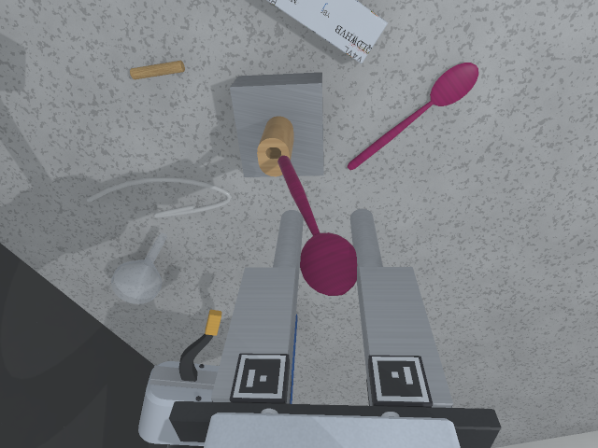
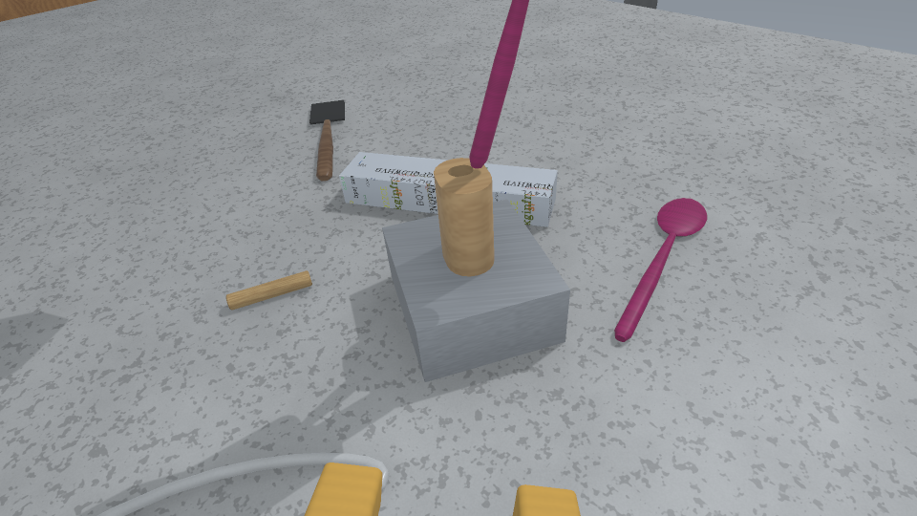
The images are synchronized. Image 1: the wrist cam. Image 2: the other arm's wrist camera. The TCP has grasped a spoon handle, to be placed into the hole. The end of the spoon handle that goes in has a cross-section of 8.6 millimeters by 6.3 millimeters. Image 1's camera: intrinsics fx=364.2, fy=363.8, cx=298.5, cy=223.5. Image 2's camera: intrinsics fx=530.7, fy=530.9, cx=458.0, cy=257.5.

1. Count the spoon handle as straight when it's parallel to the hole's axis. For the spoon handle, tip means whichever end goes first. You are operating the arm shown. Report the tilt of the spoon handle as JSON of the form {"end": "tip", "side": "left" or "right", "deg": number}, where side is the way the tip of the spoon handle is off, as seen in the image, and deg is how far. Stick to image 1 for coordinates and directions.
{"end": "tip", "side": "left", "deg": 16}
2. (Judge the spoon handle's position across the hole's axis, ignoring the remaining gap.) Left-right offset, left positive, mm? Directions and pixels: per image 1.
-6.9 mm
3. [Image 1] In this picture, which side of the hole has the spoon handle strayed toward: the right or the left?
It has strayed toward the right.
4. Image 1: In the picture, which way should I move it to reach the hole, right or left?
left
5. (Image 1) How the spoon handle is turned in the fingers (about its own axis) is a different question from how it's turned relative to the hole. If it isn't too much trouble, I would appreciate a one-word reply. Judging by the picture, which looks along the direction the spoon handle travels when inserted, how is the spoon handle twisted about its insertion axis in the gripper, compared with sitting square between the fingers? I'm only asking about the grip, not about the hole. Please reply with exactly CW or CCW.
CCW
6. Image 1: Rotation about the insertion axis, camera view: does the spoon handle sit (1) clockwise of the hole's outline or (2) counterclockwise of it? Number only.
2
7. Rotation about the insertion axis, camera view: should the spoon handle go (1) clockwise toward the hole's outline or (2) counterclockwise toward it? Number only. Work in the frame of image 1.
1
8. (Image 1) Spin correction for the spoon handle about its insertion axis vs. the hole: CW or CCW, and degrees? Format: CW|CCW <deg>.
CW 15
